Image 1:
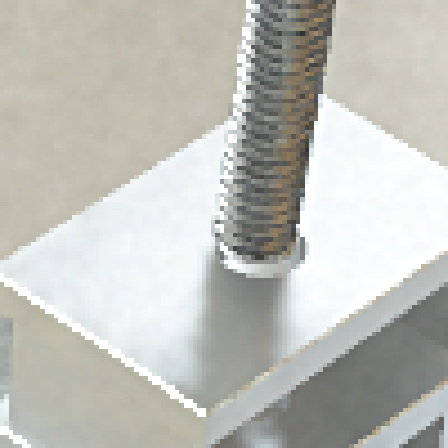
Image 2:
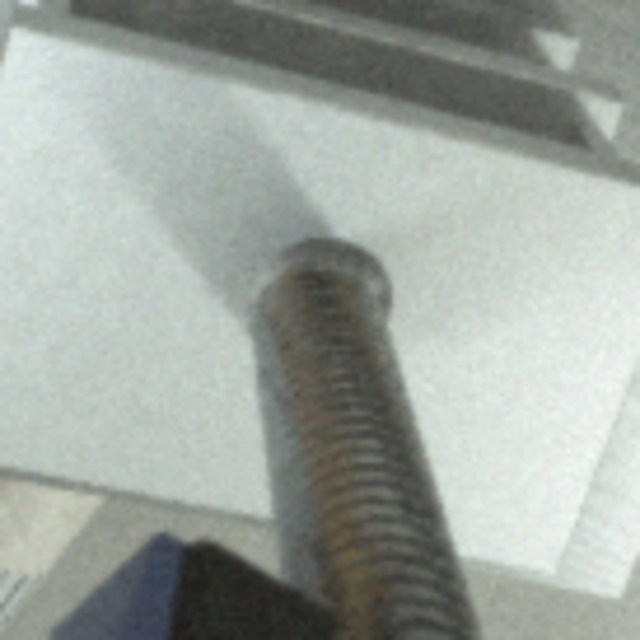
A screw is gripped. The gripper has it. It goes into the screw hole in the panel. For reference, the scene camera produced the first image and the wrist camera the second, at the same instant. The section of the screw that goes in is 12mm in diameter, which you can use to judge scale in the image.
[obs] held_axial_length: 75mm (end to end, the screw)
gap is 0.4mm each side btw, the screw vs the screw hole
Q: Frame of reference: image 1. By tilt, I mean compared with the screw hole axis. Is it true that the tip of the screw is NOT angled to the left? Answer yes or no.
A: no

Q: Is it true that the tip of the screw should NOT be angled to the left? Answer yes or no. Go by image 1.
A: yes

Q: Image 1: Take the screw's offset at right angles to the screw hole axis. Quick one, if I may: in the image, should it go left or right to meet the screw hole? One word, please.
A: right

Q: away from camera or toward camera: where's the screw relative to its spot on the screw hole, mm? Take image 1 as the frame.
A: away from camera, 1.0 mm
